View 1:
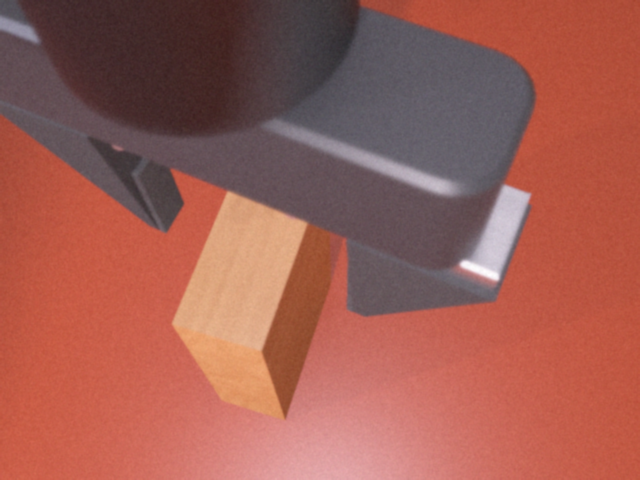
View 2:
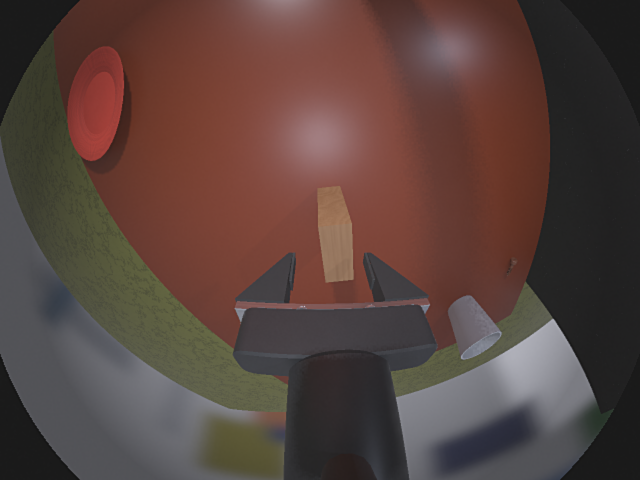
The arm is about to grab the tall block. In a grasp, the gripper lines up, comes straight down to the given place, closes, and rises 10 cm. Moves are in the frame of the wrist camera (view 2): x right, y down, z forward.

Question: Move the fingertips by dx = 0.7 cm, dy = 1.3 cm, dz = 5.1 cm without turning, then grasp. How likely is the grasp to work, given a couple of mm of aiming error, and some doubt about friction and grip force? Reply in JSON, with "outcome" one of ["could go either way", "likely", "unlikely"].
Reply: {"outcome": "could go either way"}

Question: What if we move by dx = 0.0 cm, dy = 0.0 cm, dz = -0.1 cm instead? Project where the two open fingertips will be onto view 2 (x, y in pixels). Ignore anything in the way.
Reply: [295, 257] and [363, 257]

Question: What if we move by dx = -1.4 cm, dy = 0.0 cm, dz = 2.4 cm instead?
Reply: [283, 254] and [341, 255]

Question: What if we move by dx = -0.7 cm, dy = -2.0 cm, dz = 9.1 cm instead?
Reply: [298, 233] and [341, 233]

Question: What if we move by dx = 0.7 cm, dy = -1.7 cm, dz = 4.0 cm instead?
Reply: [308, 234] and [362, 234]
